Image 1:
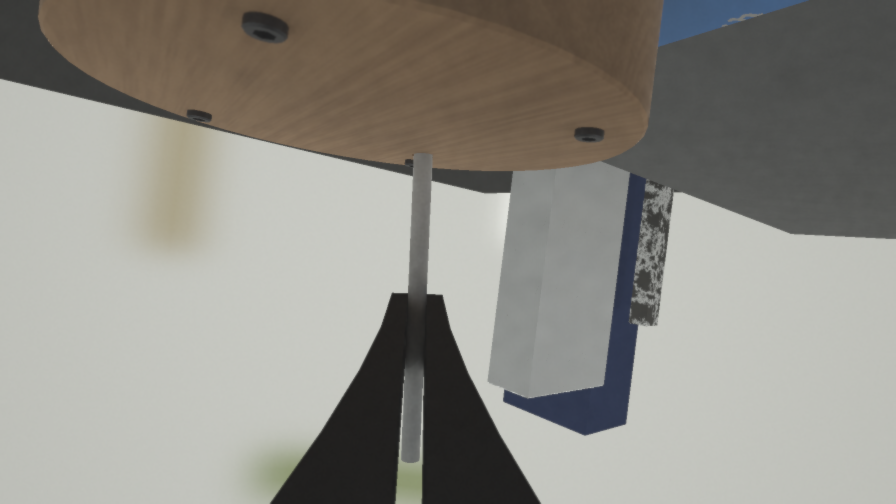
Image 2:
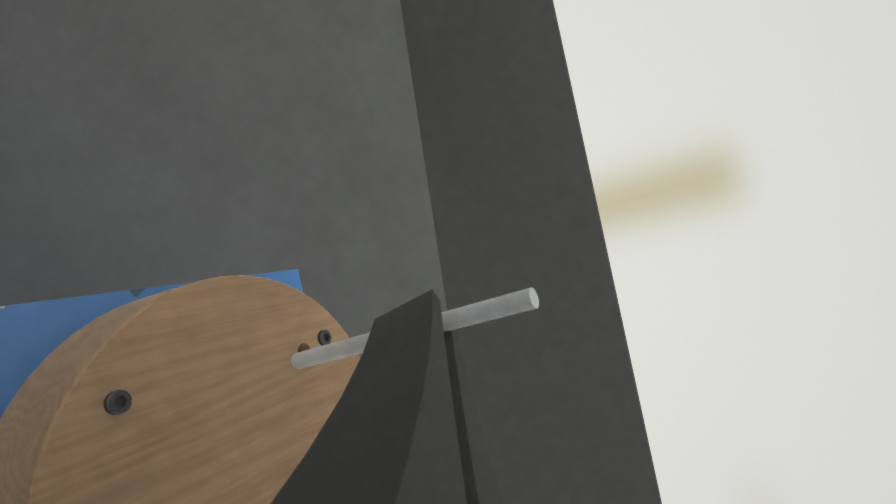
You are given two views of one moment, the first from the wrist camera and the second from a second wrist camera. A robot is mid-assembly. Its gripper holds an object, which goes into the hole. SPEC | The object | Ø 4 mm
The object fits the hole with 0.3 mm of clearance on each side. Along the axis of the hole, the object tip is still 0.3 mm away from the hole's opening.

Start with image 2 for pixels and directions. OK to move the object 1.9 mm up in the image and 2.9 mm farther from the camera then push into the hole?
No. Swing the object's back end 4 degrees down in the image and 2 degrees farther from the camera, pivoting on its tip. Then make that move, and slide it straight in.
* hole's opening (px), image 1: x=422, y=156
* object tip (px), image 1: x=423, y=154
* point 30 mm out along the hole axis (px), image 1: x=405, y=292
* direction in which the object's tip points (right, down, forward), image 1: [0.04, -1.00, -0.01]
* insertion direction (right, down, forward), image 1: [0.12, -0.99, -0.01]
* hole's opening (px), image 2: x=304, y=352
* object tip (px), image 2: x=297, y=361
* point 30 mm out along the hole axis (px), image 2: x=400, y=335
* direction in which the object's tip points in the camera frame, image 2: [-0.82, 0.29, 0.49]
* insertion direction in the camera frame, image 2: [-0.86, 0.22, 0.46]
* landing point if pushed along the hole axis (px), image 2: x=296, y=361
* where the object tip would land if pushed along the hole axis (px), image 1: x=423, y=153
